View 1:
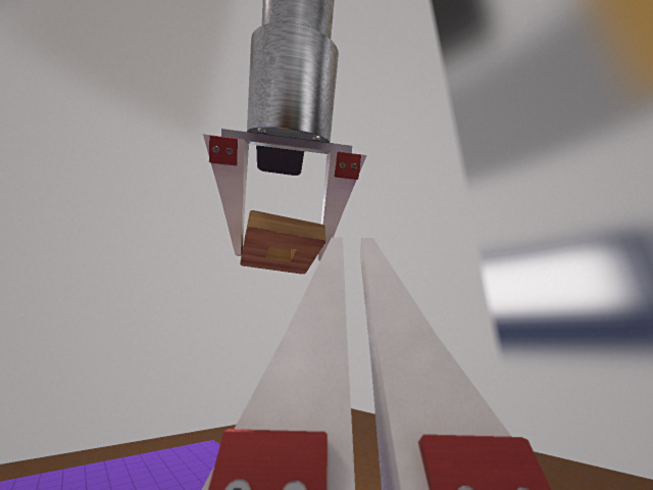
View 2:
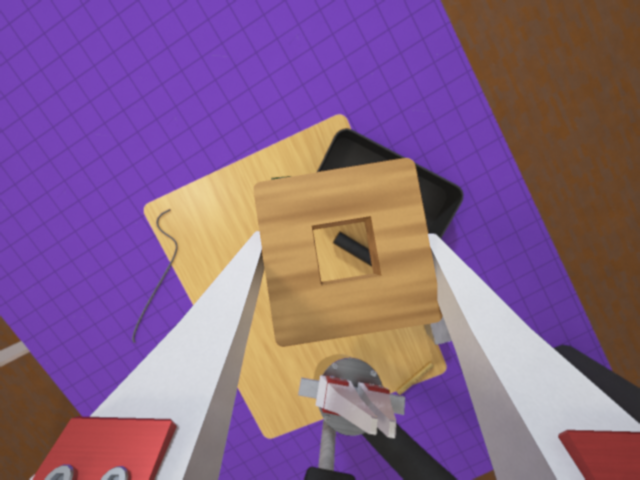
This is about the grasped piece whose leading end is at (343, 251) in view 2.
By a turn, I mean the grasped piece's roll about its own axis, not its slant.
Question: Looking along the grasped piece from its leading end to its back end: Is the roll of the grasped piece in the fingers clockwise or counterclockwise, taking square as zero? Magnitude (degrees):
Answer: clockwise, 10 degrees

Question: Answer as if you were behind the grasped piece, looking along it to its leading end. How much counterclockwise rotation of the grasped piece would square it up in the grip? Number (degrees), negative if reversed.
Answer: -10
